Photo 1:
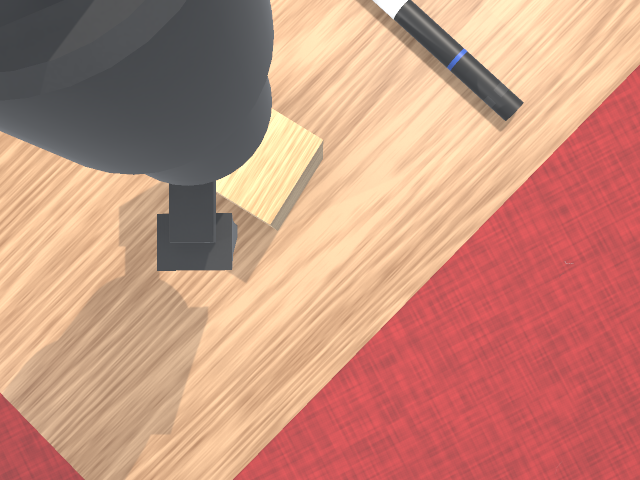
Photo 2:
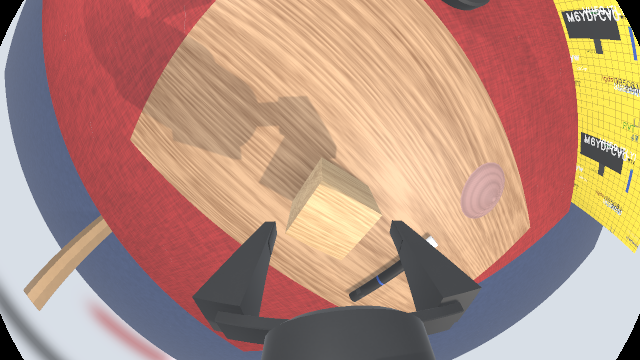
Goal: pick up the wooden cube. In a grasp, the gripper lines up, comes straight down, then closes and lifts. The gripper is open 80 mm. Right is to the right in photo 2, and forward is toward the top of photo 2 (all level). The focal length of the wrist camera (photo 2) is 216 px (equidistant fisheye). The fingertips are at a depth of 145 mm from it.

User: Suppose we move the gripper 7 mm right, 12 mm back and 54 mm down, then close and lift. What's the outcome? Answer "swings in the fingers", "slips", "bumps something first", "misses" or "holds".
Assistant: bumps something first

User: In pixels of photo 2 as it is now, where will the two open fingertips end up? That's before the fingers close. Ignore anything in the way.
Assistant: [294, 204] and [379, 203]

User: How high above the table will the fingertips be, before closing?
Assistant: 23 mm

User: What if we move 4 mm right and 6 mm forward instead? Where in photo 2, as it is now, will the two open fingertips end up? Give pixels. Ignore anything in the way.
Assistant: [281, 220] and [397, 219]

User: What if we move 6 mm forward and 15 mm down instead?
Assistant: [279, 209] and [386, 208]

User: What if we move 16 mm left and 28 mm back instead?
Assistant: [260, 256] and [364, 256]

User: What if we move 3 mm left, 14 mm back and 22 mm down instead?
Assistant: [278, 225] and [376, 225]

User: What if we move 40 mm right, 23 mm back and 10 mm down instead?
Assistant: [332, 244] and [426, 239]

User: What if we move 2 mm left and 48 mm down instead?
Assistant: [283, 195] and [373, 195]

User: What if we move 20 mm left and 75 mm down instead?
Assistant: [270, 183] and [350, 183]
